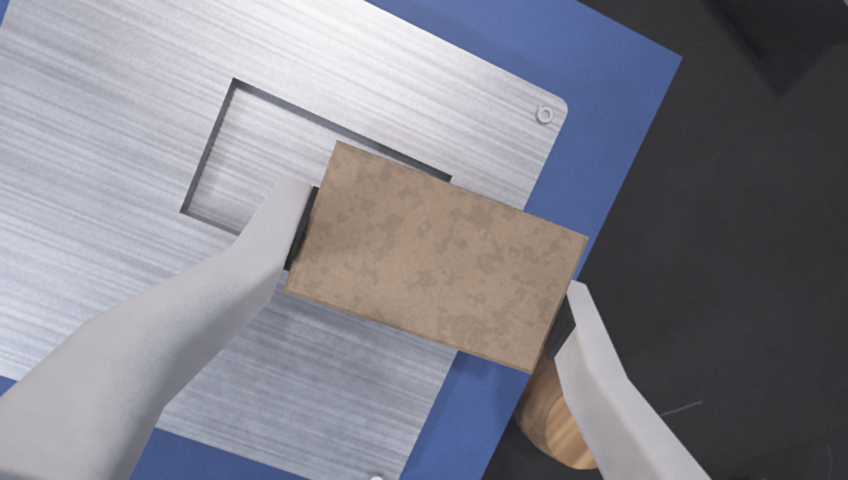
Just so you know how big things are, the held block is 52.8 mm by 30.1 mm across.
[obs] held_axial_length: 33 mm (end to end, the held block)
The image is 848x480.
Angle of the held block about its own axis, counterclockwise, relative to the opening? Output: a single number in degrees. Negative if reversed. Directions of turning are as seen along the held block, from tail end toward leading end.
3
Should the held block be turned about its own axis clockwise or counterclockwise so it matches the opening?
clockwise
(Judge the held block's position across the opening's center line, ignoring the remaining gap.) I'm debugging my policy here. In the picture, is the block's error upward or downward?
Downward
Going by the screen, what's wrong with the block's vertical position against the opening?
It's low
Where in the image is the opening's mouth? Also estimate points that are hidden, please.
[318, 193]
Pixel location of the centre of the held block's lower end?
[418, 237]
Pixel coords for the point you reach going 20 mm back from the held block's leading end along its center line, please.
[430, 252]
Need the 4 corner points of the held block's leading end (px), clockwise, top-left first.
[339, 145], [533, 219], [491, 323], [299, 256]
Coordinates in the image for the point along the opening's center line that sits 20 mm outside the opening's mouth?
[316, 201]
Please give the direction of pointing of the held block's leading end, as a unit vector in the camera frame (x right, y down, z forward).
[-0.13, -0.17, 0.98]
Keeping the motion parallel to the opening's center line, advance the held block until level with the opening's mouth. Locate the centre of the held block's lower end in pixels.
[415, 234]
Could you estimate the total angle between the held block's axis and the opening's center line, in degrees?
0
